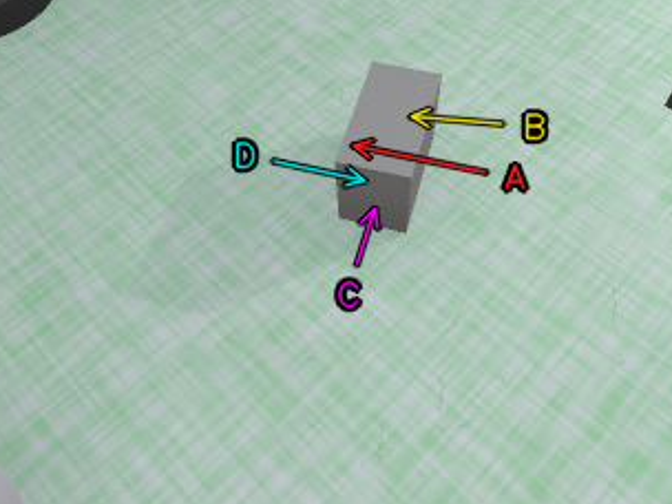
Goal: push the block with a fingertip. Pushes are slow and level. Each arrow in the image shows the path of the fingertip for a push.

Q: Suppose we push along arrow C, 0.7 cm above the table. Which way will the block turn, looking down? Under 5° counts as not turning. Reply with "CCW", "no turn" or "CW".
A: no turn
